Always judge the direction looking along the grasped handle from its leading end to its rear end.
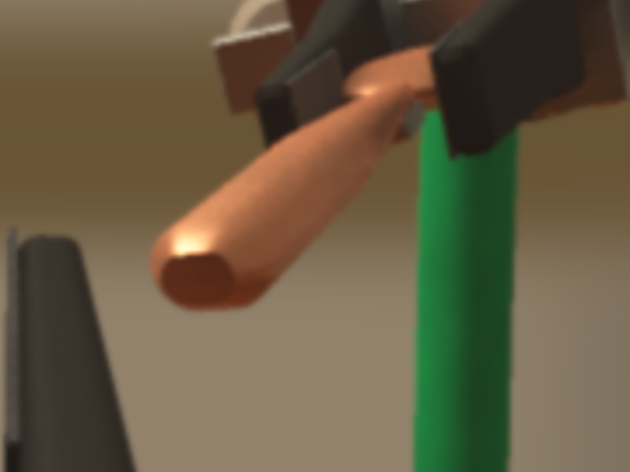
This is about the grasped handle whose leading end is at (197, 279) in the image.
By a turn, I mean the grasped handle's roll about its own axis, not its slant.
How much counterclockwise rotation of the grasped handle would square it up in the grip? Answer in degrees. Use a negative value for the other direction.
3.5
